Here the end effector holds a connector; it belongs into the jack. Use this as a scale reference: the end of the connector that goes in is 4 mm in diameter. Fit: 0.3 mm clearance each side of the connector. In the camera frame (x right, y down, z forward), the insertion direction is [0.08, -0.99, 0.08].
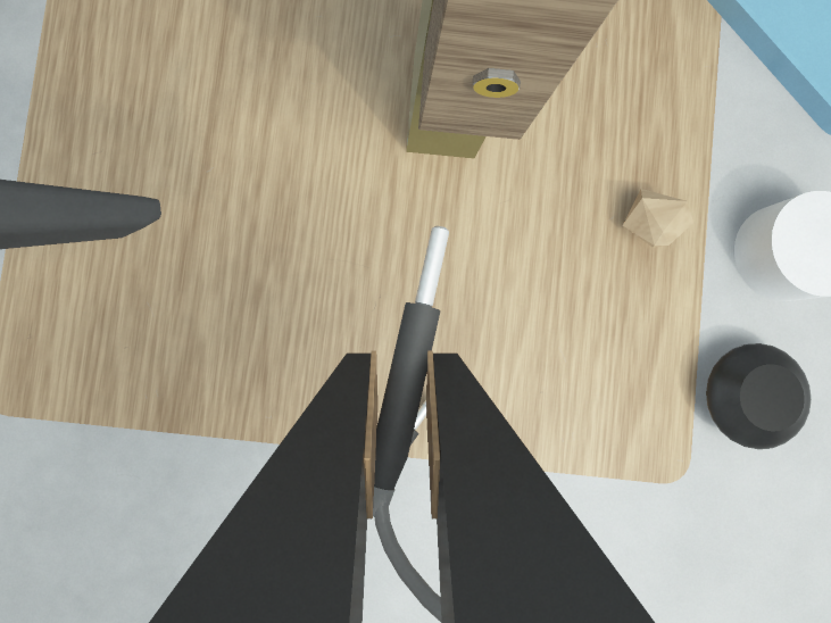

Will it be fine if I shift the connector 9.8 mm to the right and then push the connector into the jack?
No. Swing the connector's back end 8° to the right and 2° away from the viewer, pivoting on its tip. Then make that move, and push it straight in.
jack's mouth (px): (496, 88)
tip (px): (441, 227)
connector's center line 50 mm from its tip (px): (389, 453)
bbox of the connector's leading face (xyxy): [434, 225, 447, 229]
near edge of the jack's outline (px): (496, 83)
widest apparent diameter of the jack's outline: 20 px
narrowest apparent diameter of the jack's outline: 9 px
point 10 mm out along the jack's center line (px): (492, 131)
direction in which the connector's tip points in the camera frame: [0.22, -0.97, 0.11]
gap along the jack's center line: 32.4 mm
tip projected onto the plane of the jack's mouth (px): (452, 86)
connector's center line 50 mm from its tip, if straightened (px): (422, 457)
